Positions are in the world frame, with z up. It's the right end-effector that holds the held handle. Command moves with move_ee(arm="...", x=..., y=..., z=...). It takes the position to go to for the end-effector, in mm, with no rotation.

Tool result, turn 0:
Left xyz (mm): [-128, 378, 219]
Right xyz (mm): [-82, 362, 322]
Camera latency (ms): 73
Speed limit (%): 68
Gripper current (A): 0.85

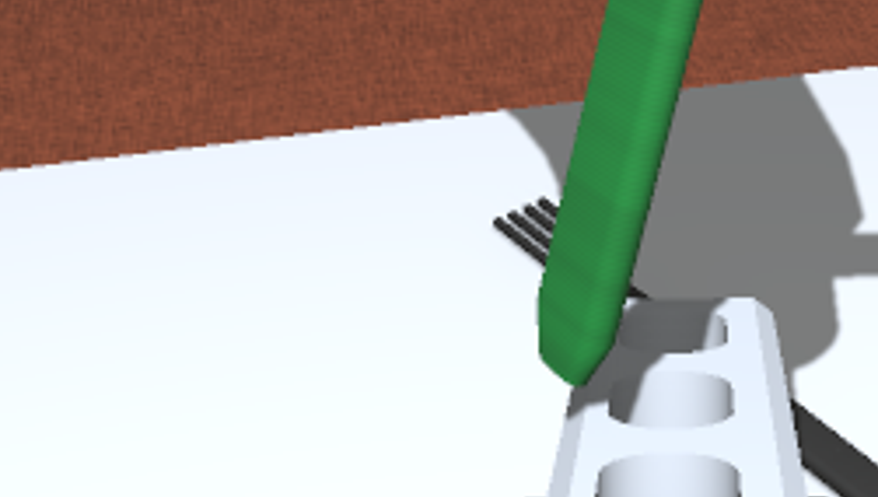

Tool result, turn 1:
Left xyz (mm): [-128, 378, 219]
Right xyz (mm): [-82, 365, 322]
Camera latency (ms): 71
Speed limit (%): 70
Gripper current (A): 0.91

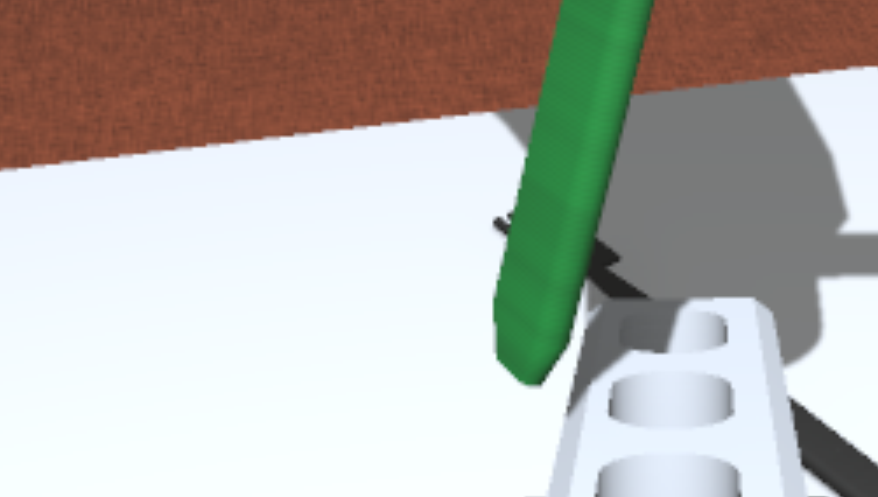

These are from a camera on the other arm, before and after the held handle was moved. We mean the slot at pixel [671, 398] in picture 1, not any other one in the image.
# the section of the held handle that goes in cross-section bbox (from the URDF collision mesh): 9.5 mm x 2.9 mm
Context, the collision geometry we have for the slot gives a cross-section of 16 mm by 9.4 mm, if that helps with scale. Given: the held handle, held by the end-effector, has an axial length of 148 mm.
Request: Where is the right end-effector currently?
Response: [-82, 365, 322]
